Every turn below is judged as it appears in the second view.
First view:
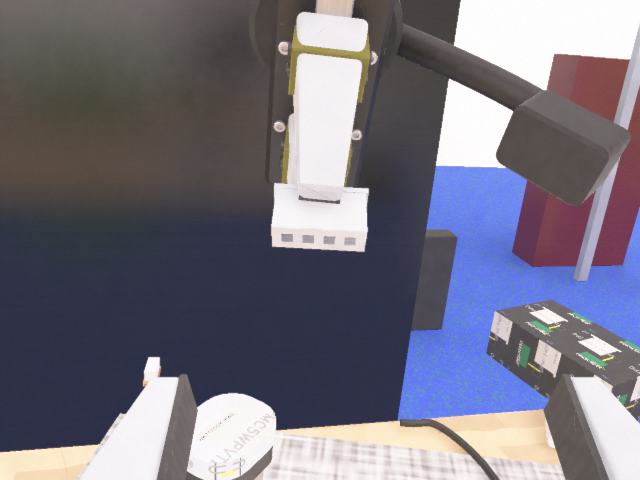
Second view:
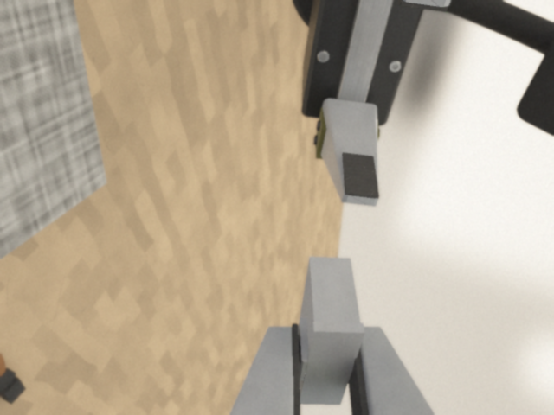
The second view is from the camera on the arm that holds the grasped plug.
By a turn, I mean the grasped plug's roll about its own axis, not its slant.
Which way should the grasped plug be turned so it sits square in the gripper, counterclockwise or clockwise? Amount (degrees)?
counterclockwise, 4°
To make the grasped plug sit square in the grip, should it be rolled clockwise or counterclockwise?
counterclockwise
